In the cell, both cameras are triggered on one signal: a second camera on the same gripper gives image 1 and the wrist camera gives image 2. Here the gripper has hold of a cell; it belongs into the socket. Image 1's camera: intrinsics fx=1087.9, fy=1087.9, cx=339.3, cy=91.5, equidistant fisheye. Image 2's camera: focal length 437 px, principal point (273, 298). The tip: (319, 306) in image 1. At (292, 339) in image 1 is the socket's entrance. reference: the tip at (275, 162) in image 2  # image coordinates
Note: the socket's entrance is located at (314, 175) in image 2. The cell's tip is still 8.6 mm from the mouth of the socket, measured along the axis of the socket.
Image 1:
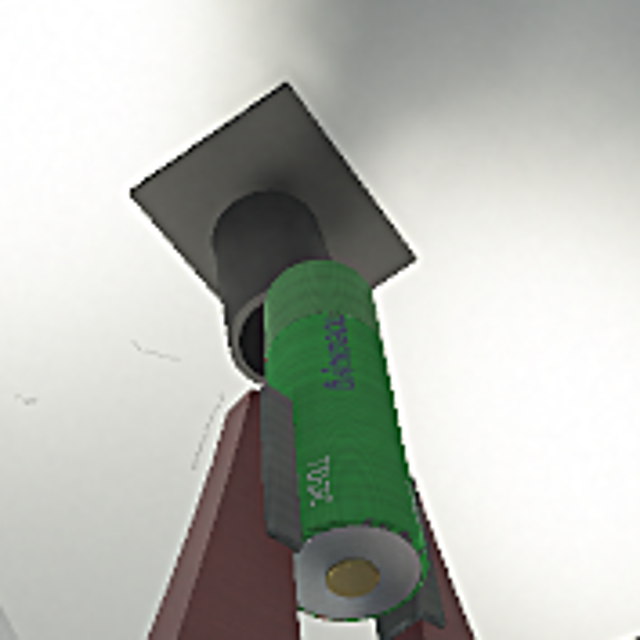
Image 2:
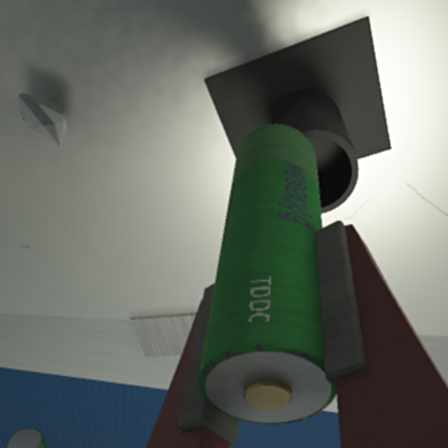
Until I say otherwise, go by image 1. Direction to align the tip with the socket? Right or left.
Left
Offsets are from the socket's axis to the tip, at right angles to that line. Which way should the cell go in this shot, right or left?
It should go left.
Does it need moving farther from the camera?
Yes.
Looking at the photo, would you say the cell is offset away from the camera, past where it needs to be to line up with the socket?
No
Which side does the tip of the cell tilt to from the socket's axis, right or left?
Right
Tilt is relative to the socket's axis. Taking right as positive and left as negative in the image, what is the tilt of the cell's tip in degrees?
6°
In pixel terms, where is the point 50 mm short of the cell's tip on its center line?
(340, 480)
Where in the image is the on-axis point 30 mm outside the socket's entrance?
(316, 429)
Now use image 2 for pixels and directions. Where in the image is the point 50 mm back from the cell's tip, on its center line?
(271, 296)
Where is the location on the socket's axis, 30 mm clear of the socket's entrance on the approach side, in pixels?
(323, 228)
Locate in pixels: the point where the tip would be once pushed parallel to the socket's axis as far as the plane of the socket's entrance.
(275, 150)
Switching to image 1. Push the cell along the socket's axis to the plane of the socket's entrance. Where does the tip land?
(312, 283)
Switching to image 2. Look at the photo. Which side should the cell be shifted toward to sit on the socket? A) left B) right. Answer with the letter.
B
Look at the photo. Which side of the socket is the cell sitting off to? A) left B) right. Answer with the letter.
A
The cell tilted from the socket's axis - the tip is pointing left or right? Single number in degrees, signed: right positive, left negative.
2
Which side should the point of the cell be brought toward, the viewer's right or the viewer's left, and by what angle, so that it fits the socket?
The viewer's left, 2°
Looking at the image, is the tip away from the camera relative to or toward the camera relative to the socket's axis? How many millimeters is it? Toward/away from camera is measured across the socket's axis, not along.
Toward, 8 mm
